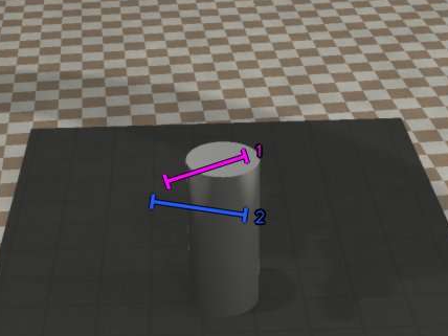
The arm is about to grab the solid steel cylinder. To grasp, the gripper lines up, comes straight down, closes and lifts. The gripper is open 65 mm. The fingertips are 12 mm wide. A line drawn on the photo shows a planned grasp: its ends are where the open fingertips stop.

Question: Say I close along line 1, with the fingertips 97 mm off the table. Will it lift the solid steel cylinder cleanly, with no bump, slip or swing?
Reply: No
